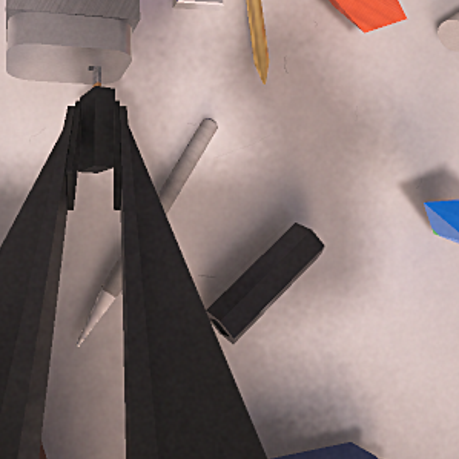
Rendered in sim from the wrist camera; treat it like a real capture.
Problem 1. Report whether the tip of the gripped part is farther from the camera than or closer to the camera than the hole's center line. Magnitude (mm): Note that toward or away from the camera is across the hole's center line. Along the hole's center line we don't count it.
0.2 mm closer
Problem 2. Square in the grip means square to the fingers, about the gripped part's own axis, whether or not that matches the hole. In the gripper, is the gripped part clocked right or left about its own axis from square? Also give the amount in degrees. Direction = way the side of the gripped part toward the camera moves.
Hard to tell from this view: probably between 11 deg right and 63 deg right. A closer look or another angle would help.
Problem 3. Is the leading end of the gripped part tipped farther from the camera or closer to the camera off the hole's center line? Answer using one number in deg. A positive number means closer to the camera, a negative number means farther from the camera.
0
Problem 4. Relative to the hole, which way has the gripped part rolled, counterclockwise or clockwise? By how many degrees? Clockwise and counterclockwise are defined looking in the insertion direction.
Hard to tell from this view: probably between 36 deg clockwise and 16 deg counterclockwise. I'd look again from closer, or from another side.
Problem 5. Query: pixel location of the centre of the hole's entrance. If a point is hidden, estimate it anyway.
(91, 68)
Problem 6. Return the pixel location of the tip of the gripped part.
(97, 68)
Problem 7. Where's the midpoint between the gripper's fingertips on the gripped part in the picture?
(97, 116)
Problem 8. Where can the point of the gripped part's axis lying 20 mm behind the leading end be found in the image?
(96, 133)
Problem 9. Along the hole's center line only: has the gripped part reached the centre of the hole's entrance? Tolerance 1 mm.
Yes
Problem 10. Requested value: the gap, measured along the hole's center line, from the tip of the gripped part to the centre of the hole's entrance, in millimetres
0.2
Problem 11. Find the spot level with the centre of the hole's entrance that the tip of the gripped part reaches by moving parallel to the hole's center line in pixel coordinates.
(97, 68)
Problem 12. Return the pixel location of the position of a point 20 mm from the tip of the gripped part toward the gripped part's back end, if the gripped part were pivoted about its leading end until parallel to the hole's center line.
(96, 133)
